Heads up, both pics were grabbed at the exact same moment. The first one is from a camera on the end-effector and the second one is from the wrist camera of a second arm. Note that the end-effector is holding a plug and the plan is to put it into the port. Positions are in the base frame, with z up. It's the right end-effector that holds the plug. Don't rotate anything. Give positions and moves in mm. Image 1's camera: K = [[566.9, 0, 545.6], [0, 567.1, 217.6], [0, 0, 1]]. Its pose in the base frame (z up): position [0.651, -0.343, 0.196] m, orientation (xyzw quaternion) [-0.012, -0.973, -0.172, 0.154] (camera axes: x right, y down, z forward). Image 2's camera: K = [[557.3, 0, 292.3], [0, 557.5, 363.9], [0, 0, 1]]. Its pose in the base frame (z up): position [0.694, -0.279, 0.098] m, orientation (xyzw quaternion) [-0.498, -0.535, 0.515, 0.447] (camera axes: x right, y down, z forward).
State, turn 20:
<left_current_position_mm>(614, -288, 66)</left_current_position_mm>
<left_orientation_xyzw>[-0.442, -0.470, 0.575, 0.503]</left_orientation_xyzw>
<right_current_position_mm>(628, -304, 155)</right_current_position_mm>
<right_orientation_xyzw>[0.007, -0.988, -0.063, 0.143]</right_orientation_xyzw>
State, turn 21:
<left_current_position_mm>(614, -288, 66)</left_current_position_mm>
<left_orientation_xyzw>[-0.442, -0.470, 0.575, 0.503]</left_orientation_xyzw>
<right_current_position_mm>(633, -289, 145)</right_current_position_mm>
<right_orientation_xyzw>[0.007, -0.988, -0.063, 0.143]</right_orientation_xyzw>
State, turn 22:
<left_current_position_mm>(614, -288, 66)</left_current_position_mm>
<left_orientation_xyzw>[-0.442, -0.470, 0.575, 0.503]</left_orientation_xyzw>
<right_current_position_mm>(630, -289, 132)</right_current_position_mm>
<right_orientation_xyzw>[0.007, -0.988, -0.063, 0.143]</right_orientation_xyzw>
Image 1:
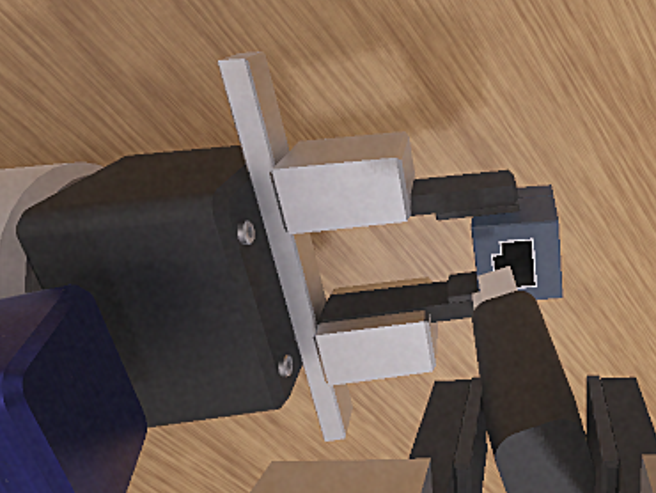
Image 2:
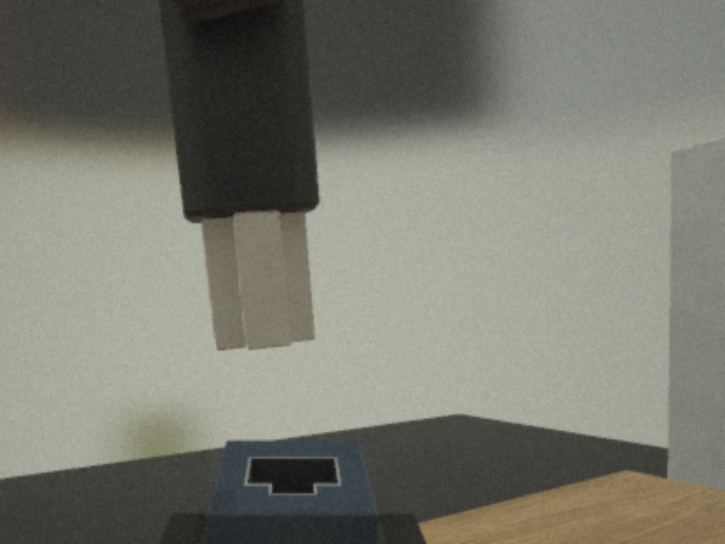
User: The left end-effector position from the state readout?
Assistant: (614, -288, 66)
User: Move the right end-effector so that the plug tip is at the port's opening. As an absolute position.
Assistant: (622, -287, 114)
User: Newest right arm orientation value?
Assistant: [0.007, -0.988, -0.063, 0.143]
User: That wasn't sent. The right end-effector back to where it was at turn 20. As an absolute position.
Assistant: (628, -304, 155)
